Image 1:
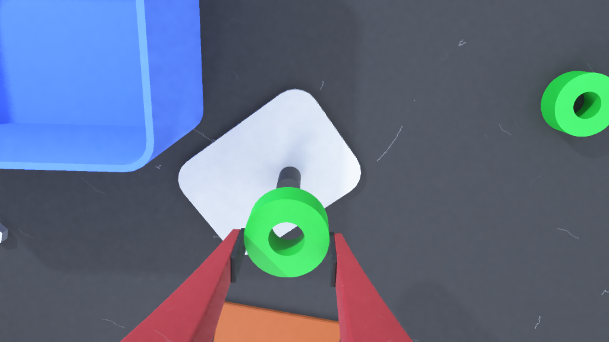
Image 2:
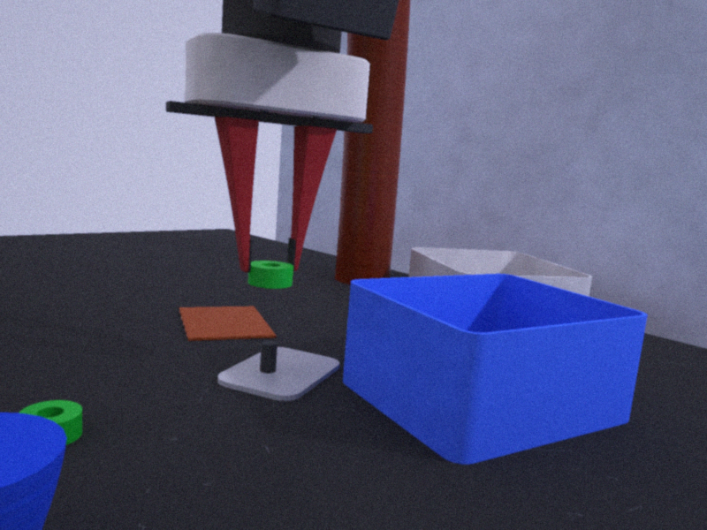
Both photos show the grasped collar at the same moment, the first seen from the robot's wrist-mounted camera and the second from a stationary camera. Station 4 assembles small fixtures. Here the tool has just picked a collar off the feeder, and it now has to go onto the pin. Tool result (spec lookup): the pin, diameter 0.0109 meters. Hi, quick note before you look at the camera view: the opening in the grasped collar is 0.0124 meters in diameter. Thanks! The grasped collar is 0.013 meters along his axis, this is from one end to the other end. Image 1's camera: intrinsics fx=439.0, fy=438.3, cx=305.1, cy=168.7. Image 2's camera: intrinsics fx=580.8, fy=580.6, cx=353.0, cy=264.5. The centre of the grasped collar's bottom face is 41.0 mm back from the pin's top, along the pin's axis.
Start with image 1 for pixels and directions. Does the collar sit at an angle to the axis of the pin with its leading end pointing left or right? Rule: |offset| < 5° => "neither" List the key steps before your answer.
Leading end at [288, 224]
10 mm back along its center line: [287, 235]
If it were straight, that would be at [287, 235]
The difference has a component of 0.2 px left
At about 2.93 px/mm, that's 0.2 / 2.93 = 0.1 mm
Its tail end leans asin(0.1 / 10) = 1° that way, so its leading end points right
Answer: neither
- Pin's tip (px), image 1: [288, 189]
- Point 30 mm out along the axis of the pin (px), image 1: [284, 215]
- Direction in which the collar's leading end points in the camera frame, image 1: [0.02, -0.28, 0.96]
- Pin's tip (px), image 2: [269, 342]
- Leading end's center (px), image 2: [270, 283]
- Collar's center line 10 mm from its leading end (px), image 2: [271, 268]
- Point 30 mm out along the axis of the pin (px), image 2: [271, 299]
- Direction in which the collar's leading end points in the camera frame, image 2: [-0.08, 0.98, 0.18]
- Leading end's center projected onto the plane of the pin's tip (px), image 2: [266, 343]
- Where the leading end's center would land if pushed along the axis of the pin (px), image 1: [293, 187]
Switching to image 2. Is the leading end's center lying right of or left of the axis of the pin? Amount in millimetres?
Left, 1.7 mm
